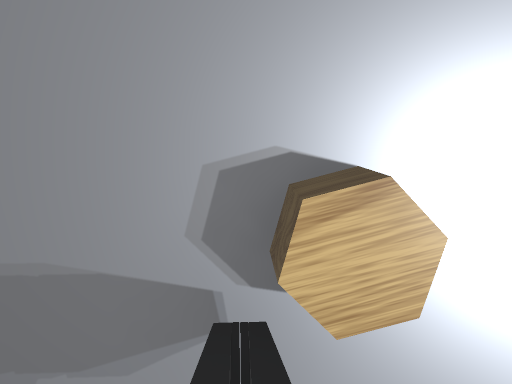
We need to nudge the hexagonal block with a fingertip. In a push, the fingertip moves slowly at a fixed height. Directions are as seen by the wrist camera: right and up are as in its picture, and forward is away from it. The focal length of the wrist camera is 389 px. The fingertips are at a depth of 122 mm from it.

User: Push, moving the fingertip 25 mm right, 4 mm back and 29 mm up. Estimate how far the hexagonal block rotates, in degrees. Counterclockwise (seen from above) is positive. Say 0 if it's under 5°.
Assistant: -15
